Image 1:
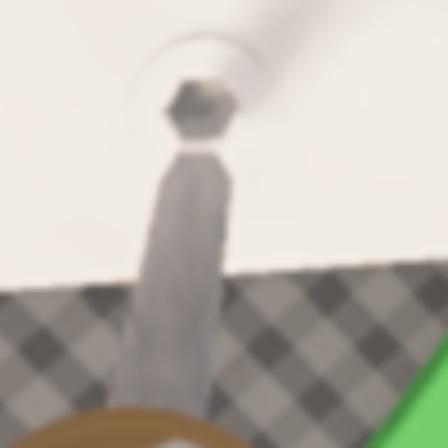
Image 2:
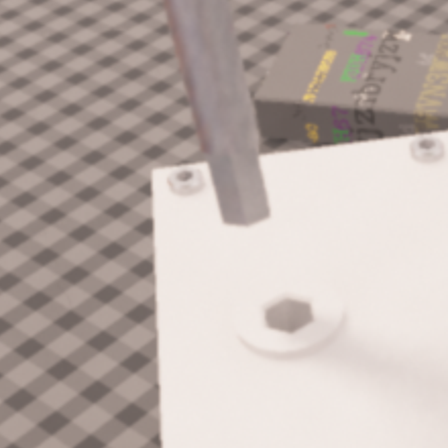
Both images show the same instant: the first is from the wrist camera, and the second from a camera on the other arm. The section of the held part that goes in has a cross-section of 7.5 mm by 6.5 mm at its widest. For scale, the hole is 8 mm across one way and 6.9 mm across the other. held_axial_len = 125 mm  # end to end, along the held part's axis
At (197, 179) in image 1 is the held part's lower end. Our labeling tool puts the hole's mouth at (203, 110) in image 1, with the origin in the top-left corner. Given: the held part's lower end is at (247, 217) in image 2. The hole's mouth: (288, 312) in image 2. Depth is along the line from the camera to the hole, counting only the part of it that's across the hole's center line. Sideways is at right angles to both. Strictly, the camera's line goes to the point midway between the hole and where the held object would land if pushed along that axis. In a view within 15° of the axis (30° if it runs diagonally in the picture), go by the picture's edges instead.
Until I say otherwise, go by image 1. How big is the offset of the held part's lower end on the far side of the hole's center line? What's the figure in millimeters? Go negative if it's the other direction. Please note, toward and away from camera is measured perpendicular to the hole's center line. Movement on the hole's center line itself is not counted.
1
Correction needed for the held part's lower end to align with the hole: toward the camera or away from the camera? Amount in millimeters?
toward, 1 mm
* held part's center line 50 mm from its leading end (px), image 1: (162, 385)
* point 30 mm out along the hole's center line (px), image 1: (249, 199)
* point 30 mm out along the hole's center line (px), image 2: (245, 124)
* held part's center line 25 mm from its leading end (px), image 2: (199, 18)
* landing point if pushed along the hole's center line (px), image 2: (268, 302)
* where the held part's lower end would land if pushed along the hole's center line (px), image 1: (177, 136)
